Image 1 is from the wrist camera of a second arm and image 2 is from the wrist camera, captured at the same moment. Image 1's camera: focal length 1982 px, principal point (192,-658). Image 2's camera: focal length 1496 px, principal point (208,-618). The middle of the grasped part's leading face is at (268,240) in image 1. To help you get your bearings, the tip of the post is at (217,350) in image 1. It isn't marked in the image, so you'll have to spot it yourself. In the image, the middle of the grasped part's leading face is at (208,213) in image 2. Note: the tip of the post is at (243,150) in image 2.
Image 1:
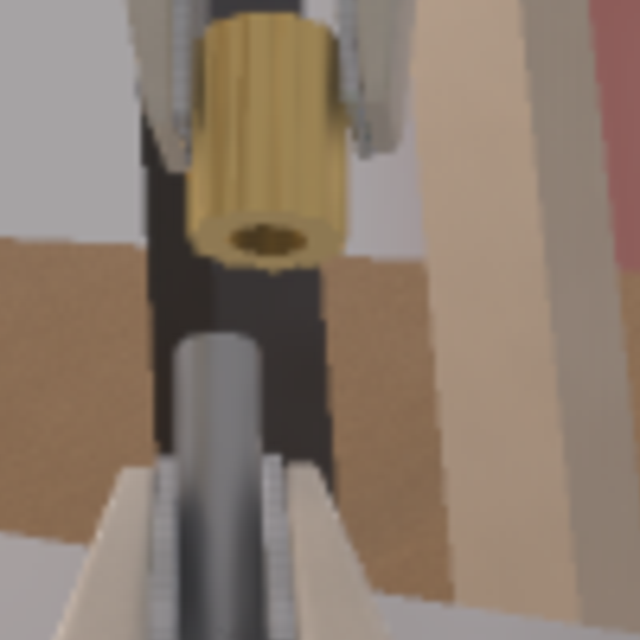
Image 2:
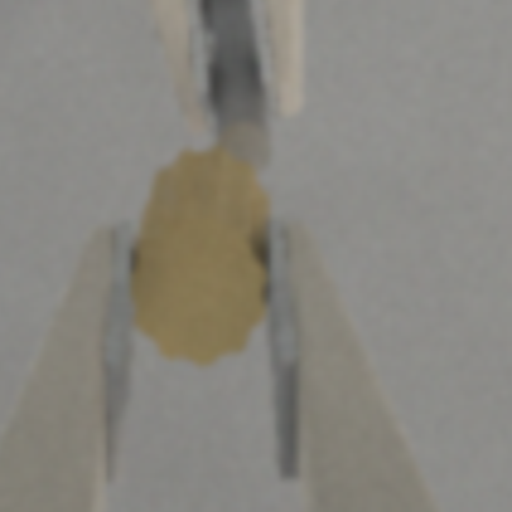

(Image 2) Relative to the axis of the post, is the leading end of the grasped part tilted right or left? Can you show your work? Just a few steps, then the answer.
Leading end at (208,213)
10 mm back along its center line: (202,252)
If it were straight, that would be at (209,260)
The difference has a component of 6.2 px left
At about 9.19 px/mm, that's 6.2 / 9.19 = 0.7 mm
Its tail end leans asin(0.7 / 10) = 4° that way, so its leading end points right
Answer: Right

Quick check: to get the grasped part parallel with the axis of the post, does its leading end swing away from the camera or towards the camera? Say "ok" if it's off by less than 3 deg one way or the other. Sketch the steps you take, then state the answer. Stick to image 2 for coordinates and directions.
If it were straight, the grasped part would be seen about 27° from end-on
It's seen about 22° from end-on
Its tail end leans 27 - 22 = 5° towards the camera, so its leading end points away from the camera
Answer: Towards

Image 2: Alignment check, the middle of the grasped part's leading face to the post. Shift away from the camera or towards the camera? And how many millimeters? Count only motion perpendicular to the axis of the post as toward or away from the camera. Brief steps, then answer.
Image 2: leading end at (208,213), post at (243,150)
Image 1: leading end at (268,240), post at (217,350)
Let g be the gap along the axis, d the offset away from image 2's camera, and s the offset to the right in image 2
s ≈ -4.5 mm
In image 2 it looks 6.1 mm out along the axis: 0.42 g + 0.91 d + 0.02 s = 6.1
In image 1 it looks 8.9 mm out along the axis: 0.92 g - 0.39 d - 0.05 s = 8.9
Solving: g = 10.3 mm, d = 2.0 mm
Answer: 2.0 mm towards

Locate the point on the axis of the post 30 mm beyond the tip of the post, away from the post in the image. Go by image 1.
(212,35)

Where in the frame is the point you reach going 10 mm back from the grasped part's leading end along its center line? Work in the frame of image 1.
(270,131)

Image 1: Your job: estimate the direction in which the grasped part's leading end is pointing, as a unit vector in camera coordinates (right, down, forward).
[-0.05, 0.71, -0.70]

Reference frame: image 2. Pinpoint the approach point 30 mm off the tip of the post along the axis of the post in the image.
(253,289)

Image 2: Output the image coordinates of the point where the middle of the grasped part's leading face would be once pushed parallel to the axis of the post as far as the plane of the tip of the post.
(207,169)

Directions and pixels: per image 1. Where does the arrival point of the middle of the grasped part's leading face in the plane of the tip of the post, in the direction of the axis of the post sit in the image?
(272,357)
